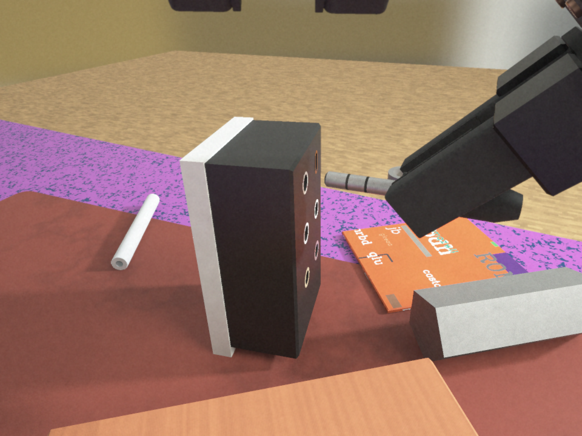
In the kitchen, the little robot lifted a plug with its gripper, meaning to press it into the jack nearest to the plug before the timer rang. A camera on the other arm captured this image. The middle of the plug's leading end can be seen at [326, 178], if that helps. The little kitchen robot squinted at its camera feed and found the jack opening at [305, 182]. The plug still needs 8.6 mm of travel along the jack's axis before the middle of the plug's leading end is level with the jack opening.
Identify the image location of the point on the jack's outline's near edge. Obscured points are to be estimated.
[303, 182]

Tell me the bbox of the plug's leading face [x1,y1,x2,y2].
[324, 173, 327, 184]

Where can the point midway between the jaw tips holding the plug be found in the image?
[412, 195]

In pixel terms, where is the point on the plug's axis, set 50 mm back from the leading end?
[458, 198]

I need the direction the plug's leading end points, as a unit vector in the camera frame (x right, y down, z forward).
[-0.91, -0.17, 0.38]

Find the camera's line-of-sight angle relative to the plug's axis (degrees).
72 degrees

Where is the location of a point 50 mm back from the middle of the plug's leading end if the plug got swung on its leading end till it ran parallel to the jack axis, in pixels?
[458, 188]

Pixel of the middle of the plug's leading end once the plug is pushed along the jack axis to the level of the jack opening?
[305, 177]

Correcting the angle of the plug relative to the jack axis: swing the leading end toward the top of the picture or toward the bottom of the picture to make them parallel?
Down

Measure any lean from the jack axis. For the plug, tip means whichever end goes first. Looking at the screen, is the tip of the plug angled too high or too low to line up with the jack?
Too high

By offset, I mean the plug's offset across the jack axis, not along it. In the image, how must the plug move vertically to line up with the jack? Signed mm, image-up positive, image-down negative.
-2 mm

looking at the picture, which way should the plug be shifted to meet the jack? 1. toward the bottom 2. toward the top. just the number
1

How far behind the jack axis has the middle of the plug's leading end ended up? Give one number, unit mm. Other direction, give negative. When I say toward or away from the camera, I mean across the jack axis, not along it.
-1

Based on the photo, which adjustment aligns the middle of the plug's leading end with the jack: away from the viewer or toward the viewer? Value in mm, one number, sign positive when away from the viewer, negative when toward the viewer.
1

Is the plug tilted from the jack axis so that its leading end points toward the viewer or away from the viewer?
Away

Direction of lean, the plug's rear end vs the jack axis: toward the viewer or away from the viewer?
Toward

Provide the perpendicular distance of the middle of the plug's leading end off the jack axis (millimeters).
3 mm
